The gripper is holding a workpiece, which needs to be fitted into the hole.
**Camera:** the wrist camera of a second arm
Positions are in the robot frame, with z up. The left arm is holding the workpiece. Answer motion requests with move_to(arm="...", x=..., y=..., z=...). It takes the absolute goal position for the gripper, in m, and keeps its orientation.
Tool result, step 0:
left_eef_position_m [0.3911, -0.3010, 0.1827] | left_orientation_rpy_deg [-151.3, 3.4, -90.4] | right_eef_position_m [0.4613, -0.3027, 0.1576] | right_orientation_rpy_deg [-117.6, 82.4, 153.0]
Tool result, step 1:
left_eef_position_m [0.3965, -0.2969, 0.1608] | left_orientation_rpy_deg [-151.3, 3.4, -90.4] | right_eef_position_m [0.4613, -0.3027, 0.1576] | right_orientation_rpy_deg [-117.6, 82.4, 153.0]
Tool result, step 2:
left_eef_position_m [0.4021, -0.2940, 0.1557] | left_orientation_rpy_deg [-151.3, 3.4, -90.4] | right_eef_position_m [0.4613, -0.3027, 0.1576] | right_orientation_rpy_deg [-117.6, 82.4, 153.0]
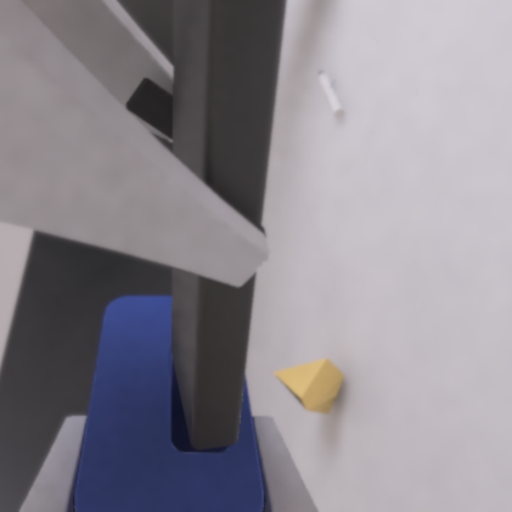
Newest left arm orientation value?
[-151.3, 3.4, -90.4]
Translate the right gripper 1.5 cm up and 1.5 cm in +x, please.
move_to(arm="right", x=0.4763, y=-0.3027, z=0.1726)
